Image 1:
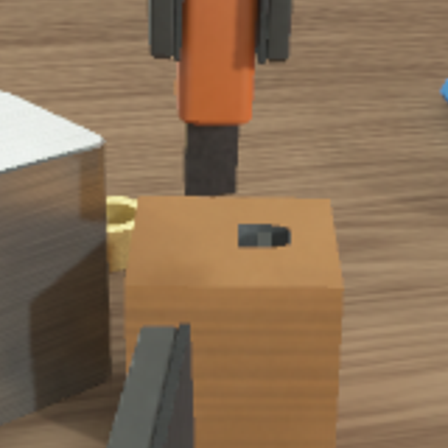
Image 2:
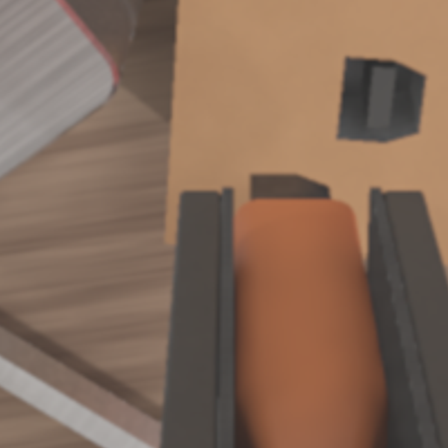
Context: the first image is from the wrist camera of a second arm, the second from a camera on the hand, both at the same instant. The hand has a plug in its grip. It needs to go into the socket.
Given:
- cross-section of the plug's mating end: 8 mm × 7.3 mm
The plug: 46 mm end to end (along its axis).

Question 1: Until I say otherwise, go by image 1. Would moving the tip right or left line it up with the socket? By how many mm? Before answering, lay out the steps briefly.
Tip at [209, 186], socket at [264, 235]
Gap along the axis ≈ 11.2 mm
Pushed straight in, it lands at [209, 255]
Its miss has a component of 55.5 px left
Scale that way ≈ 6.62 px/mm
Offset = 55.5 / 6.62 = 8.4 mm
So: right, 8.4 mm
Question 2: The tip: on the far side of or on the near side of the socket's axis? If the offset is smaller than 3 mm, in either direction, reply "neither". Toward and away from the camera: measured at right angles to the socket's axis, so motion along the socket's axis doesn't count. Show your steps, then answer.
Image 1: tip at [209, 186], socket at [264, 235]
Image 2: tip at [289, 212], socket at [381, 101]
Let g be the gap along the axis, d the offset away from image 1's camera, and s the offset to the right in image 1
s ≈ -8.4 mm
In image 1 it looks 6.9 mm out along the axis: 0.91 g + 0.42 d + 0.01 s = 6.9
In image 2 it looks 8.8 mm out along the axis: 0.38 g - 0.89 d + 0.24 s = 8.8
Solving: g = 11.1 mm, d = -7.4 mm
So: near side
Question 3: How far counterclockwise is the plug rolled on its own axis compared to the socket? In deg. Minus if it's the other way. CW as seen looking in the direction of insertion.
4
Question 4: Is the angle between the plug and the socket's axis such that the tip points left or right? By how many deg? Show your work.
Tip at [209, 186]
20 mm back along its center line: [214, 53]
If it were straight, that would be at [210, 53]
The difference has a component of 4.6 px right
At about 7.22 px/mm, that's 4.6 / 7.22 = 0.6 mm
Its back end leans asin(0.6 / 20) = 2° that way, so its tip points left
So: left, 2°
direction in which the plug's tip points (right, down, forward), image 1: [-0.07, 0.91, 0.42]
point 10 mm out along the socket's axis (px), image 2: [388, 142]
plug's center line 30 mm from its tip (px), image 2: [303, 389]
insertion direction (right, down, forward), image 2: [0.03, -0.38, 0.93]
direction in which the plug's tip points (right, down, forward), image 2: [0.00, -0.37, 0.93]
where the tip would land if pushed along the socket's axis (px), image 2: [288, 163]
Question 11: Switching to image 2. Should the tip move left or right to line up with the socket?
right
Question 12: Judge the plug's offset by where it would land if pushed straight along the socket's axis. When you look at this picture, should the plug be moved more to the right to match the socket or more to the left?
right
